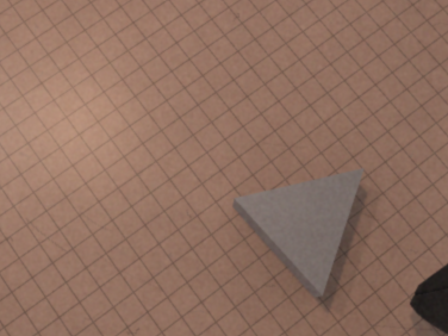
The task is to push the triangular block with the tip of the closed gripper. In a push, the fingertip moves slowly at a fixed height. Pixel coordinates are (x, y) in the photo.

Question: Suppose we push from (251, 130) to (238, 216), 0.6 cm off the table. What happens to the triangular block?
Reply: It slides, and turns counterclockwise by about 25° (seen from above).
